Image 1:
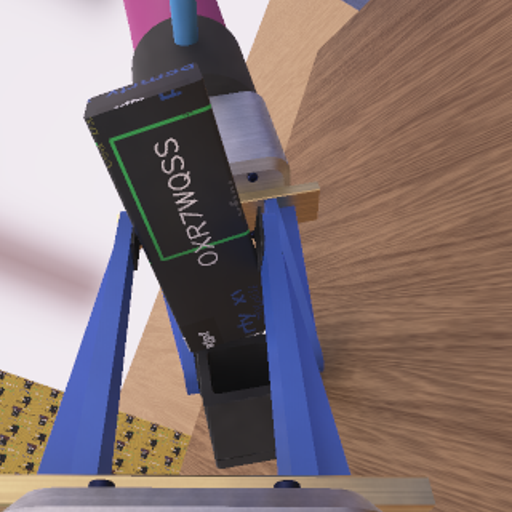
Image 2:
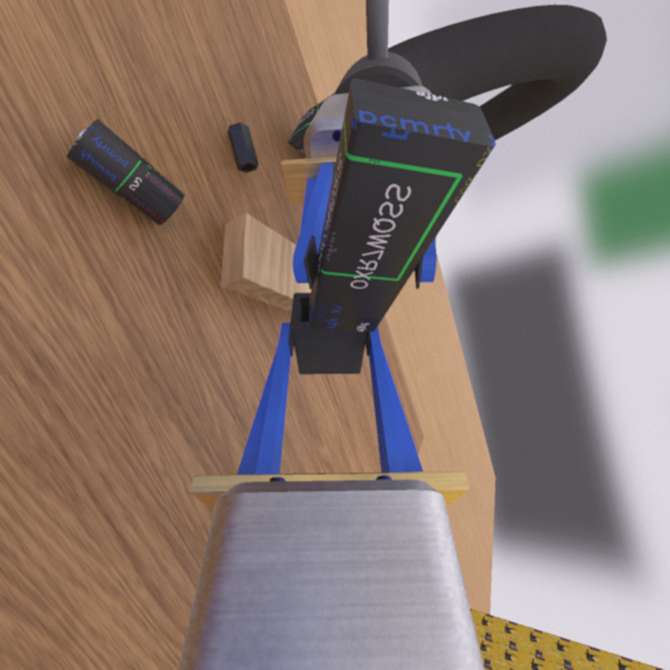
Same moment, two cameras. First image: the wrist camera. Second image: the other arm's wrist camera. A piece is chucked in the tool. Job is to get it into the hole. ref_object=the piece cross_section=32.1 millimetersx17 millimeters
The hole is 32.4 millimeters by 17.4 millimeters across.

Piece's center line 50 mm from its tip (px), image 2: (372, 239)
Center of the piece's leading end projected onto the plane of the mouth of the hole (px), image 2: (341, 326)
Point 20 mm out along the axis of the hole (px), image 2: (329, 281)
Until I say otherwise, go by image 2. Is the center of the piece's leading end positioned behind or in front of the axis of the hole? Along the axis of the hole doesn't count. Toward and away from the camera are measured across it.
In front
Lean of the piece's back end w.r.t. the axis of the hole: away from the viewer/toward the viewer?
Toward
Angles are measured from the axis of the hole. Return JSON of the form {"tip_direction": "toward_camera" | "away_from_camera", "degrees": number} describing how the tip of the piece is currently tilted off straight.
{"tip_direction": "away_from_camera", "degrees": 9}
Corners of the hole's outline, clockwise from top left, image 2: (299, 297), (359, 296), (361, 321), (298, 322)
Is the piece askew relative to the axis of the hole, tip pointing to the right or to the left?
Left
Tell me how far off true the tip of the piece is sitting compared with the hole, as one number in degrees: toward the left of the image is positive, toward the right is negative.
10°
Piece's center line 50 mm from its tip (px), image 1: (187, 208)
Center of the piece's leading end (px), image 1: (230, 323)
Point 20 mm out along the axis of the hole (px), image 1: (252, 330)
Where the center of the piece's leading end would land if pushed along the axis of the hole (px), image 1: (232, 339)
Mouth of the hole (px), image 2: (329, 309)
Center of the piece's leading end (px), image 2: (342, 314)
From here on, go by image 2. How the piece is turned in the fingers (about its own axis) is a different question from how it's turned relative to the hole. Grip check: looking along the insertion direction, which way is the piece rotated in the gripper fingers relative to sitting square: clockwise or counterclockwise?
Counterclockwise
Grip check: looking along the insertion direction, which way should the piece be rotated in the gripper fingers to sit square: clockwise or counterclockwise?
Clockwise
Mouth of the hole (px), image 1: (255, 364)
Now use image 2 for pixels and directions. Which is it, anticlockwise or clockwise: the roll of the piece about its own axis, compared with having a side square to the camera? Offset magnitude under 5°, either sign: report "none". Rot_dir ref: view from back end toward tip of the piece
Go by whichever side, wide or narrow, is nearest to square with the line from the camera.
Anticlockwise
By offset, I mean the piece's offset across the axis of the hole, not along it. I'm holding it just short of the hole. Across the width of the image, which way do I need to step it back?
To the left.
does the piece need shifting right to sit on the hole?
no
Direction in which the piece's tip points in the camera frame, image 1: [0.29, 0.80, 0.53]
